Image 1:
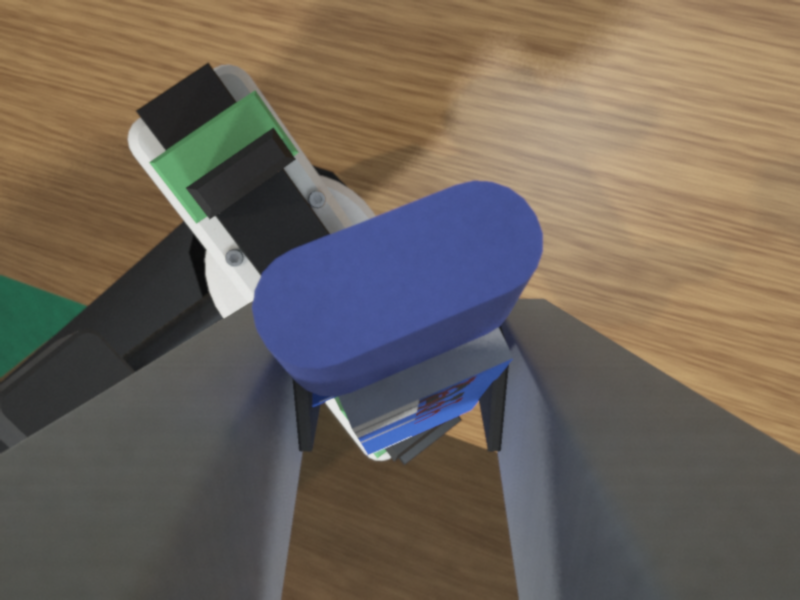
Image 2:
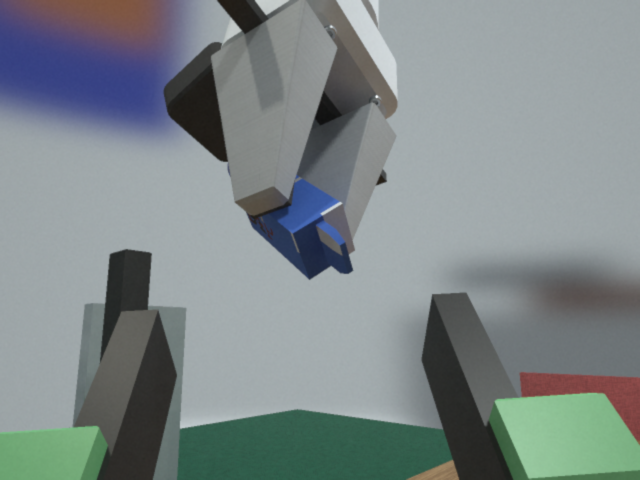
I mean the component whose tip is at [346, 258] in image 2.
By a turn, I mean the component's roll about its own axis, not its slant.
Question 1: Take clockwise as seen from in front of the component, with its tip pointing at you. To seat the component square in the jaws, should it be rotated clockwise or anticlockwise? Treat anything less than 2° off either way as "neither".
anticlockwise
